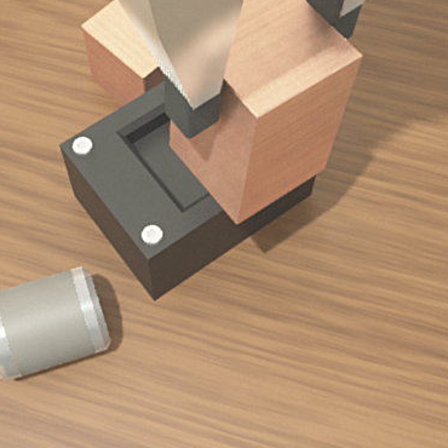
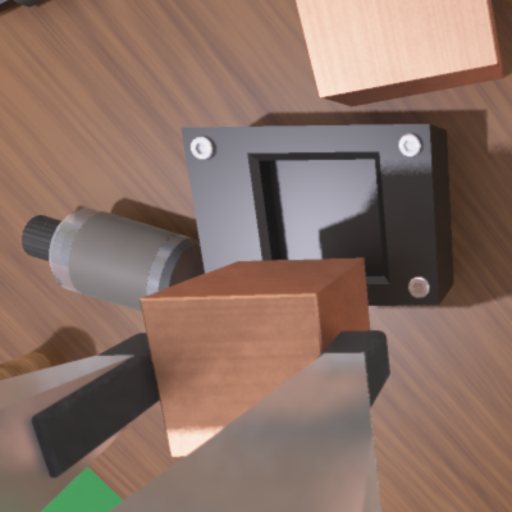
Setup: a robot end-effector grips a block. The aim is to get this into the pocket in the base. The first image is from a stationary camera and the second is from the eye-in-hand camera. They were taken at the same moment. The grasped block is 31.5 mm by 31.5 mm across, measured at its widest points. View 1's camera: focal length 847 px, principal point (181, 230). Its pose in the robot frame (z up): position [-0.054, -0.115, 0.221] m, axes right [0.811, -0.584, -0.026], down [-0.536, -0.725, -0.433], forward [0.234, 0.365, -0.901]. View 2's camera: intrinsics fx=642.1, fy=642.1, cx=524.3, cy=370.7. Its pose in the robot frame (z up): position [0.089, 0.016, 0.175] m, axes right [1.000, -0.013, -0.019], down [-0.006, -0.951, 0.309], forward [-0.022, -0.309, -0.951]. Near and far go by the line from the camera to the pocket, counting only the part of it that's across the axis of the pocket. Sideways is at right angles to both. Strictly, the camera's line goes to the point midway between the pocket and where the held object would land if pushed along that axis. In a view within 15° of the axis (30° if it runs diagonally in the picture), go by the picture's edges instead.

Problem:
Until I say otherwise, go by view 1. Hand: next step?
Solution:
Tilt the block's back end 3° left and 3° closer to the camera, pivoting on its tip. Shift the block 1.56 cm left and 1.79 cm farther from the camera. Then push it straight in.
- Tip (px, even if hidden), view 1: (246, 158)
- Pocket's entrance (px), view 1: (195, 141)
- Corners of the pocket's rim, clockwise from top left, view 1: (124, 132), (206, 82), (267, 150), (183, 205)
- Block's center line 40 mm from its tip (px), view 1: (263, 67)
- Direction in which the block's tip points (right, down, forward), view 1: [-0.03, 0.48, 0.88]
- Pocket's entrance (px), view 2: (320, 220)
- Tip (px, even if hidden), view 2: (309, 319)
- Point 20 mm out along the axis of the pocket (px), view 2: (295, 227)
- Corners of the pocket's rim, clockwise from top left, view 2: (255, 160), (372, 159), (382, 277), (271, 278)
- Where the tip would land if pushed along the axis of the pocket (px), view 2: (333, 303)
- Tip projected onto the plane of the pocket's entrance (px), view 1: (243, 192)
